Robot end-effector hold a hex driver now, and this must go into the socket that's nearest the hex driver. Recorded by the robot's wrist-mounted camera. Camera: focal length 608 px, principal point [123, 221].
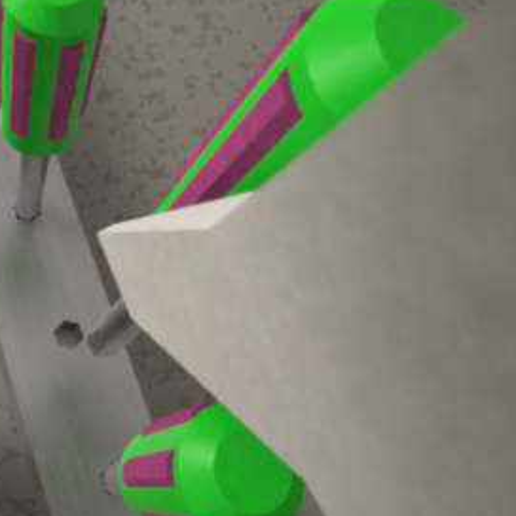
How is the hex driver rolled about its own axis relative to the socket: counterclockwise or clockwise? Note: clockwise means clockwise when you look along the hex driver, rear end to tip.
Counterclockwise

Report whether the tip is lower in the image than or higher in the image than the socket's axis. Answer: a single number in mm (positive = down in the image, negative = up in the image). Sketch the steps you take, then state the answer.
Tip at [102, 341], socket at [68, 334]
Gap along the axis ≈ 32.3 mm
Pushed straight in, it lands at [80, 371]
Its miss has a component of 35.9 px down in the image
Scale that way ≈ 4.18 px/mm
Offset = 35.9 / 4.18 = 8.6 mm
Answer: 8.6

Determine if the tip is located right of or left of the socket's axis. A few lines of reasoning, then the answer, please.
Tip at [102, 341], socket at [68, 334]
Gap along the axis ≈ 32.3 mm
Pushed straight in, it lands at [80, 371]
Its miss has a component of 12.6 px right
Scale that way ≈ 4.15 px/mm
Offset = 12.6 / 4.15 = 3.0 mm
Answer: Right

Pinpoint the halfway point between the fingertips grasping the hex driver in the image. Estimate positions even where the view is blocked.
[204, 228]

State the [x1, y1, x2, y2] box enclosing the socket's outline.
[54, 320, 83, 349]

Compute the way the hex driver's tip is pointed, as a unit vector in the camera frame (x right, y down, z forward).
[-0.27, 0.38, 0.88]

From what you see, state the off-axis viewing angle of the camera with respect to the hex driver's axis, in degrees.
18

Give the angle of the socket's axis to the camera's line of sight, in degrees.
14

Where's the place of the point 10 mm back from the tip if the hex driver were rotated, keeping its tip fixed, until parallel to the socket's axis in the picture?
[111, 329]
